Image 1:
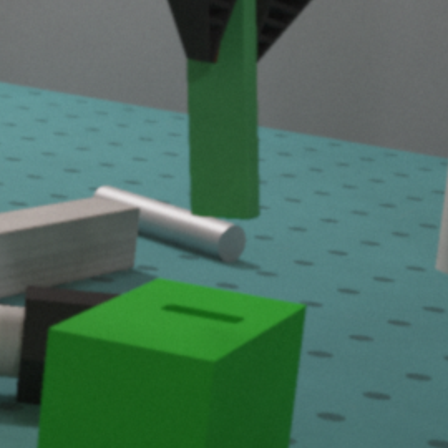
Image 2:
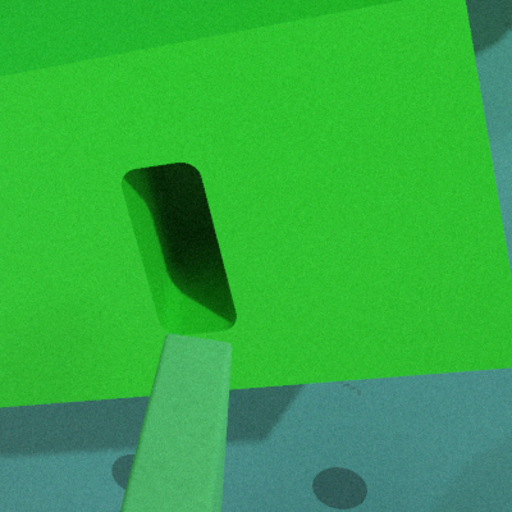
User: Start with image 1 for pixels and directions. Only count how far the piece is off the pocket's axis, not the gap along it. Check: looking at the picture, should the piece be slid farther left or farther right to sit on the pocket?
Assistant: Farther left
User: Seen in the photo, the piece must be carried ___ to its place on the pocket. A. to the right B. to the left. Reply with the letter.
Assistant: B
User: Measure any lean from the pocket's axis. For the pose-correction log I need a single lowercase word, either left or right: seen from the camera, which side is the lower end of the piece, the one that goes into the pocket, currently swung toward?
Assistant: right
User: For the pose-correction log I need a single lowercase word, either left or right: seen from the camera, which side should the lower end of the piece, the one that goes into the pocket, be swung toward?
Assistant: left
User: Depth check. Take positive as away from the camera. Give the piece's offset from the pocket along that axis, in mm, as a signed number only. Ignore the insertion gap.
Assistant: +2.3
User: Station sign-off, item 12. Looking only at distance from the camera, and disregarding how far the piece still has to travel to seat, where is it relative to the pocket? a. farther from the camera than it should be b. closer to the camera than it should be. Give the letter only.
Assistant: a
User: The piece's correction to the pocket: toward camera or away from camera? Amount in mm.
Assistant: Toward camera, 2.3 mm.
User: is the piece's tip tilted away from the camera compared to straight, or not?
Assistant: no
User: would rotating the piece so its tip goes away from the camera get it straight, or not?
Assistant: yes
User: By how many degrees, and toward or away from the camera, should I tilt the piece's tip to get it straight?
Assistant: 3 degrees, away from the camera.
